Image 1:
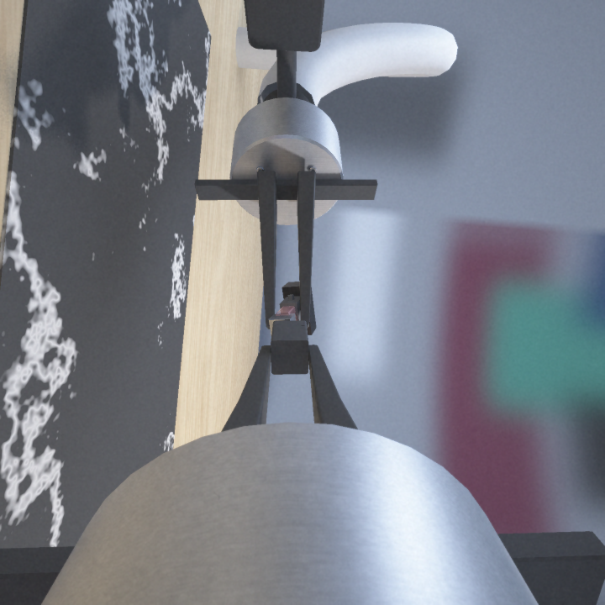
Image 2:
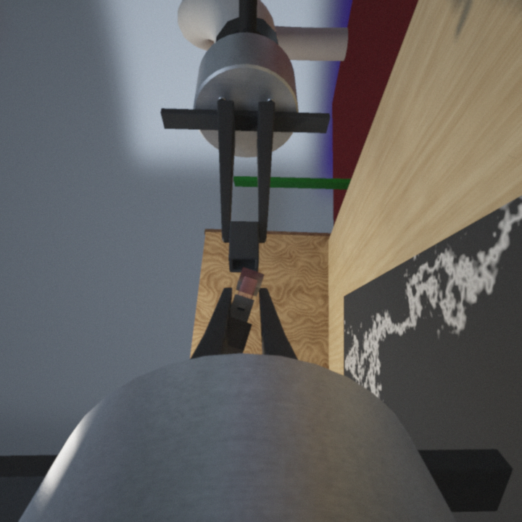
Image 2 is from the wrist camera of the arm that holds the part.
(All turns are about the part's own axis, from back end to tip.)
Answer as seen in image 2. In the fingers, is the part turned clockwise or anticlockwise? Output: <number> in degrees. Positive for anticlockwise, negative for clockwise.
-7
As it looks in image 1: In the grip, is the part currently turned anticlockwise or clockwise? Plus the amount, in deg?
7° anticlockwise
